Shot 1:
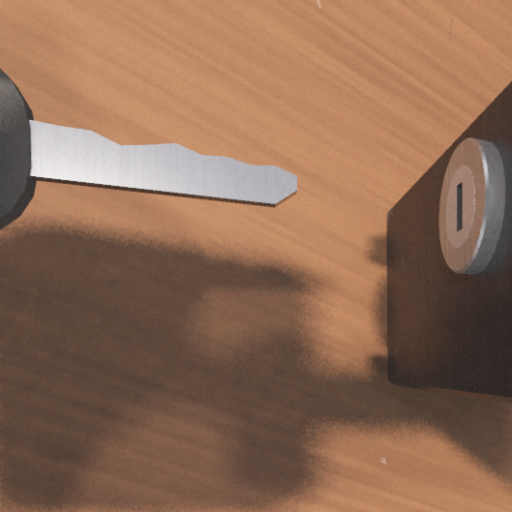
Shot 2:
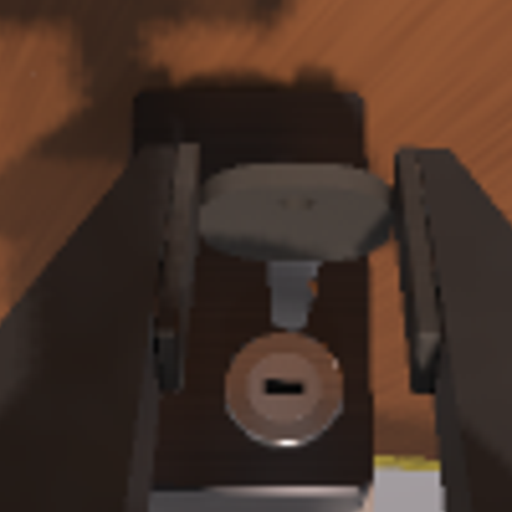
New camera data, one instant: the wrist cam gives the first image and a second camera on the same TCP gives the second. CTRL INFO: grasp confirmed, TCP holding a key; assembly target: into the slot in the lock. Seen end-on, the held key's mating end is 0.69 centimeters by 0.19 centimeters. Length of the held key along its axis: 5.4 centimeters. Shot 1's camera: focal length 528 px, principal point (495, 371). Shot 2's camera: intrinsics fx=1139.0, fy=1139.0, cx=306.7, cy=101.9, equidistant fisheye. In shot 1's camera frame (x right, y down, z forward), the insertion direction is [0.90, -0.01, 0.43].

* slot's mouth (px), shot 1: (459, 207)
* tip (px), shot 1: (296, 184)
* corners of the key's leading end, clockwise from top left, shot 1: (297, 175), (297, 190), (296, 193), (296, 179)
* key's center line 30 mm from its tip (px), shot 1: (39, 150)
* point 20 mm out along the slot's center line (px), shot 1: (331, 190)
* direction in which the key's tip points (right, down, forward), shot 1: [0.90, -0.01, 0.43]
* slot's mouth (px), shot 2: (284, 387)
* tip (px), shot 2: (293, 323)
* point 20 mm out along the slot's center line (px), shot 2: (284, 354)
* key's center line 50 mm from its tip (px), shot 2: (297, 190)
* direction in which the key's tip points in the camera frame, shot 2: [-0.02, 0.49, 0.87]
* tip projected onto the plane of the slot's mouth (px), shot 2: (292, 365)
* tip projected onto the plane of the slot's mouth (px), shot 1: (451, 205)
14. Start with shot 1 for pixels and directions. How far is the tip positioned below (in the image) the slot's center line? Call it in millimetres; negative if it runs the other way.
-0.2
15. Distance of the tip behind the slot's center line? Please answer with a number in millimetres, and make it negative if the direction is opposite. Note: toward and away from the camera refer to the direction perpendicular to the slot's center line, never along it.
+4.1
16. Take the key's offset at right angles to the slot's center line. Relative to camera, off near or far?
Far
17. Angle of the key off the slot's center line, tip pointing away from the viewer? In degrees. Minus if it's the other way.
0
